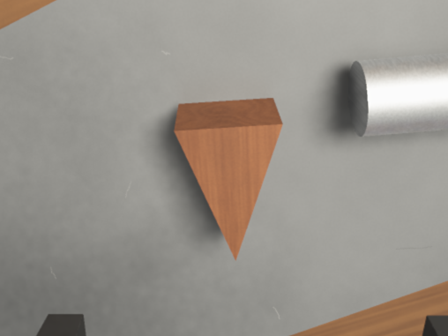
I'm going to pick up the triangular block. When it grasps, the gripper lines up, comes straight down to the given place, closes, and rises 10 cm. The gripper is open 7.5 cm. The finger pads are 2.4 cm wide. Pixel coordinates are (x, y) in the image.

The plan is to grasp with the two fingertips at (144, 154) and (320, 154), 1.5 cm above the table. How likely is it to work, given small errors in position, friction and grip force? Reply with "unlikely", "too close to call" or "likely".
likely
